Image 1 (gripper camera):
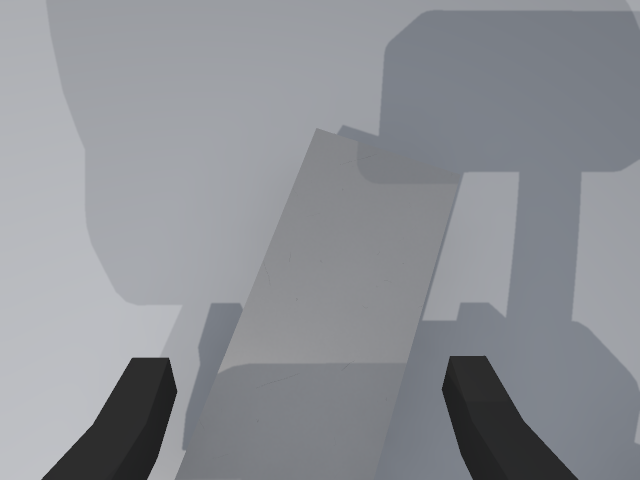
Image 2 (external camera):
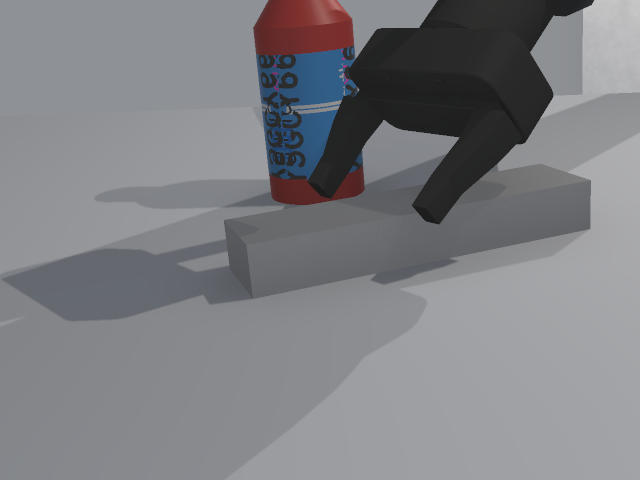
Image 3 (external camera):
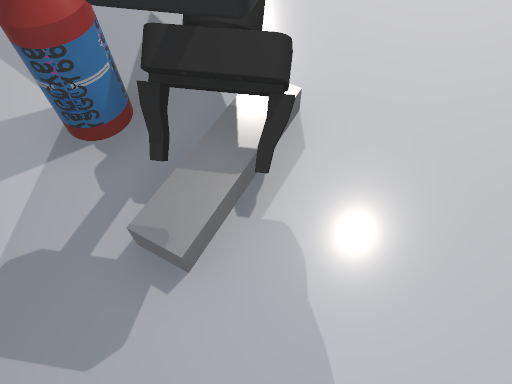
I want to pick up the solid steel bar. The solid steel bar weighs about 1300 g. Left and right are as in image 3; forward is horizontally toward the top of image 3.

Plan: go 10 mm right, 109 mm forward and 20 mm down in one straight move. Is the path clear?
No.
